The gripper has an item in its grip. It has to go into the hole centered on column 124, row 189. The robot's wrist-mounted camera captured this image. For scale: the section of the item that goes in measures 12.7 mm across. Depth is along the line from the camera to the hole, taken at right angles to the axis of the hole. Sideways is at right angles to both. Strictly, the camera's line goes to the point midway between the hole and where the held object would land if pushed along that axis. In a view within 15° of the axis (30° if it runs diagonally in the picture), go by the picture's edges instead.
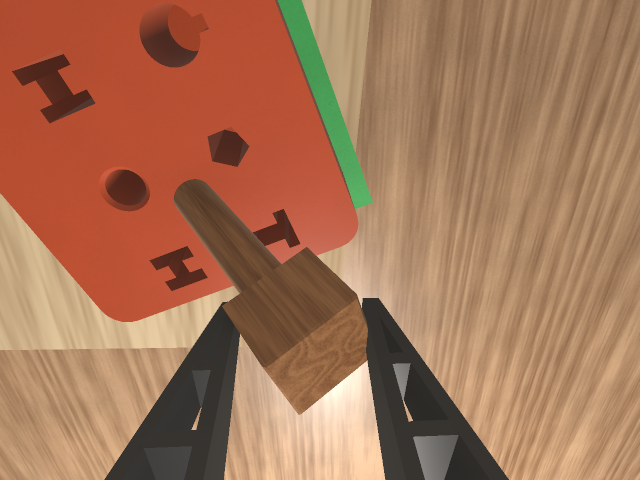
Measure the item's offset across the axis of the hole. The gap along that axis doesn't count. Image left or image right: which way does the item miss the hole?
Image right
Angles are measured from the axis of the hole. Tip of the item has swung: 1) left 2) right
1
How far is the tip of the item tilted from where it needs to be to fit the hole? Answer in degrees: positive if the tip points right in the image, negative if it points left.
-25.2°
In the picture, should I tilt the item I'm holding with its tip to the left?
No
